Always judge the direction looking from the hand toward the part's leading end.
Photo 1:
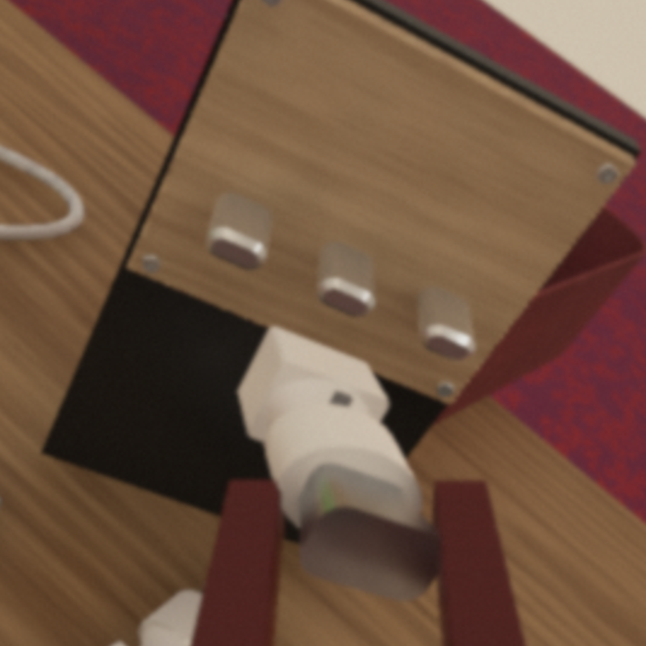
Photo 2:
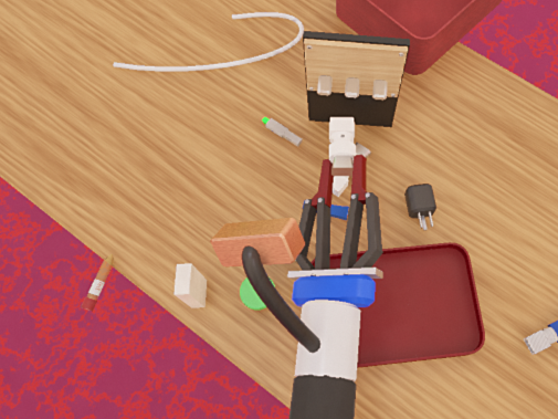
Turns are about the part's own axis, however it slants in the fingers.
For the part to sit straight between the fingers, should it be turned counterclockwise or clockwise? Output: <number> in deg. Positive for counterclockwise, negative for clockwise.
+27.6
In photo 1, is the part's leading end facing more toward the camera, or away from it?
Away
